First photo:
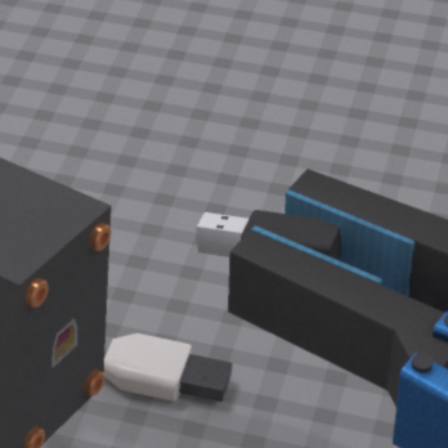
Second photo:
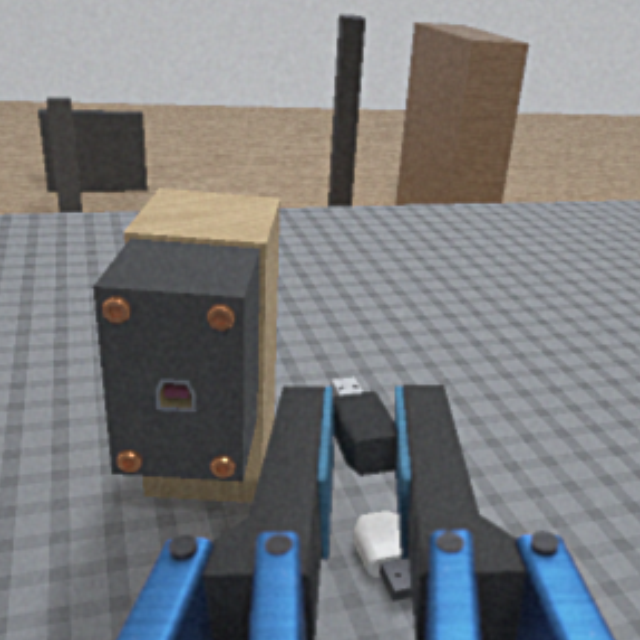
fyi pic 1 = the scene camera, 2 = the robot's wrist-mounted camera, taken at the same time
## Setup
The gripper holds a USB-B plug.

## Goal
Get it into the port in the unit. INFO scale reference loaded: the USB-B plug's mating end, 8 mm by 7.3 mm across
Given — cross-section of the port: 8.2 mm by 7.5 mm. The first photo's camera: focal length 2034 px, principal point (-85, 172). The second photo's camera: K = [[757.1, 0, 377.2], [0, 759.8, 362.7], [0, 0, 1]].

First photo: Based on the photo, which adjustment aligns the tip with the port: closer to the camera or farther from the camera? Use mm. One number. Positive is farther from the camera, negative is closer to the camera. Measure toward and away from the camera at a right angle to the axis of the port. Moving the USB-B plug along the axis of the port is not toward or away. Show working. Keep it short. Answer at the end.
The first photo: tip at (201, 230), port at (64, 341)
The second photo: tip at (343, 391), port at (175, 395)
Let g be the gap along the axis, d the offset away from the first photo's camera, and s the offset downward in the first photo
s ≈ -37.7 mm
In the first photo it looks 18.4 mm out along the axis: 0.91 g + 0.42 d + 0.02 s = 18.4
In the second photo it looks 37.2 mm across the axis (right is positive): 0.92 d - 0.4 s = 37.2
Solving: g = 10.0 mm, d = 24.0 mm
Answer: -24.0
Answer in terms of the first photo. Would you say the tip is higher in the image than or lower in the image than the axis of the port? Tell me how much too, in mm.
Higher, 37.7 mm
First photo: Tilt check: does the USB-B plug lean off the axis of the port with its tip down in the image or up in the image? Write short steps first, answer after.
Tip at (201, 230)
30 mm back along its center line: (321, 248)
If it were straight, that would be at (310, 277)
The difference has a component of 31.5 px up in the image
At about 4.22 px/mm, that's 31.5 / 4.22 = 7.5 mm
Its rear end leans asin(7.5 / 30) = 14° that way, so its tip points down in the image
Answer: Down
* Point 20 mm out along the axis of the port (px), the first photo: (136, 375)
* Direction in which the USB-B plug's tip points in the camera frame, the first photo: [-0.89, -0.13, 0.44]
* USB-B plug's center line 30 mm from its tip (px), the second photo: (373, 448)
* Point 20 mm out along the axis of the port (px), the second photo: (157, 439)
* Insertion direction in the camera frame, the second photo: [-0.02, -0.48, 0.87]
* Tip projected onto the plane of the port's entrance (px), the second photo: (344, 372)
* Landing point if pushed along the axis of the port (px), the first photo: (167, 216)
